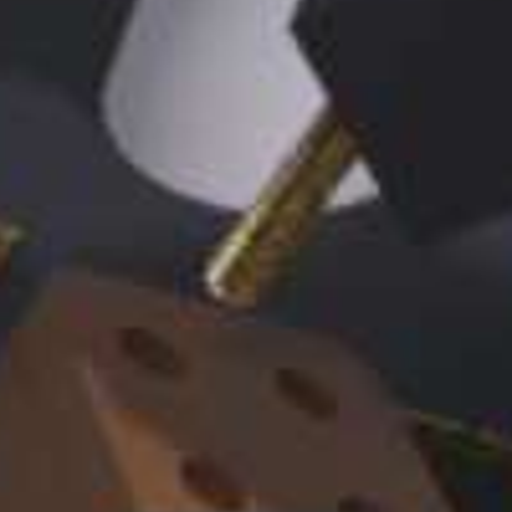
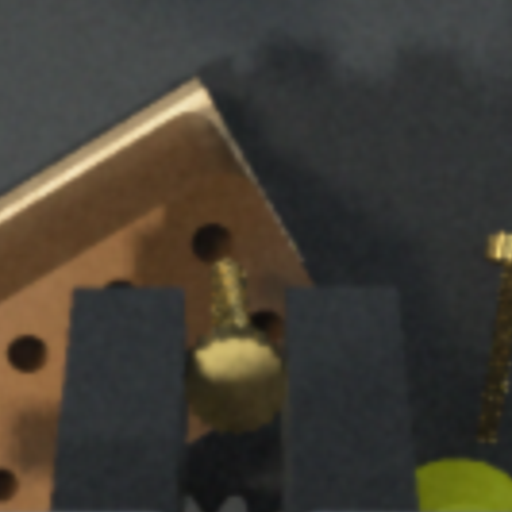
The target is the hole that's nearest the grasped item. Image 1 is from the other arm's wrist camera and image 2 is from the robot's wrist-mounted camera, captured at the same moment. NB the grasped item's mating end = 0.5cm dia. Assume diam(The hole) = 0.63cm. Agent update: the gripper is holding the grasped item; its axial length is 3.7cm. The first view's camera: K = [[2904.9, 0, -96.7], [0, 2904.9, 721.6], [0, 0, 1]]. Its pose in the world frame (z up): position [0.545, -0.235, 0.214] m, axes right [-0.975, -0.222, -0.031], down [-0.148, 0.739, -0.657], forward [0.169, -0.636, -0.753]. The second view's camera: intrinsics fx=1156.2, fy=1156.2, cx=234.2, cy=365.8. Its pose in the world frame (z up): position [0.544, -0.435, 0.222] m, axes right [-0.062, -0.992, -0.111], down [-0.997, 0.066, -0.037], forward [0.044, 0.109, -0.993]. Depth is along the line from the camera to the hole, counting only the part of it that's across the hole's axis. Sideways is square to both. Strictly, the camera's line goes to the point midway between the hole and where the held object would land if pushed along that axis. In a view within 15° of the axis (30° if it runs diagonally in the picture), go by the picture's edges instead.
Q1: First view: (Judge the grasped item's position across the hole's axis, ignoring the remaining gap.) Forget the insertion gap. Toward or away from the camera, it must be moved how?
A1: Toward the camera
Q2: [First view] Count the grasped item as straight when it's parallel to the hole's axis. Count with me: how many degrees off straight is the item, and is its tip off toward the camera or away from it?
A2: 7 degrees, away from the camera.
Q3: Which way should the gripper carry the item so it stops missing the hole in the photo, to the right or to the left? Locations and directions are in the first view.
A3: It should carry it to the left.
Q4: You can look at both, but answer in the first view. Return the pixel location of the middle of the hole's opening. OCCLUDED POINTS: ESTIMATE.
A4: [151, 353]
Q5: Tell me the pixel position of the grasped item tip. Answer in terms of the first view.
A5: [228, 286]
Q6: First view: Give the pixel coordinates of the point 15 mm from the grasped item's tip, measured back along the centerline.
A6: [326, 151]
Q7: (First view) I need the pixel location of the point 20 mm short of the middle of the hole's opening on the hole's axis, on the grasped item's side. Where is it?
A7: [281, 163]
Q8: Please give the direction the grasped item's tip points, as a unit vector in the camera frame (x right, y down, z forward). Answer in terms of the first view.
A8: [-0.43, 0.59, 0.68]
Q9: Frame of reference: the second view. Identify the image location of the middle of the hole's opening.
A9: [212, 243]
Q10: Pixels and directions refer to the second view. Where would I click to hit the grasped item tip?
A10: [227, 275]
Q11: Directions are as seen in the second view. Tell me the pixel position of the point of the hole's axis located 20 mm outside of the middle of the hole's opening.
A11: [232, 288]
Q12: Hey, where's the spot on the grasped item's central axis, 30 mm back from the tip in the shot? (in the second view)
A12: [233, 360]
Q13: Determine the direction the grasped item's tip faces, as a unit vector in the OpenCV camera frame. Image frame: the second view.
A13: [-0.03, -0.41, 0.91]
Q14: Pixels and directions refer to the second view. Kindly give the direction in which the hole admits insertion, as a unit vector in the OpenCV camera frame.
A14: [-0.15, -0.40, 0.91]
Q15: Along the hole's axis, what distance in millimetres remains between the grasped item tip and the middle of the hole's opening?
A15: 8.2 mm
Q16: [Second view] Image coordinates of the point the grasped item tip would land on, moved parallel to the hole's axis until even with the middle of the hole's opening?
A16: [219, 257]
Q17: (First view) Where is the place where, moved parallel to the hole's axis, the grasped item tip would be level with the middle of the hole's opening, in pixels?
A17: [177, 361]
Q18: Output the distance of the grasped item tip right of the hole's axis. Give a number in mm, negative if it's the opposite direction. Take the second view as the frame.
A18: 0.1
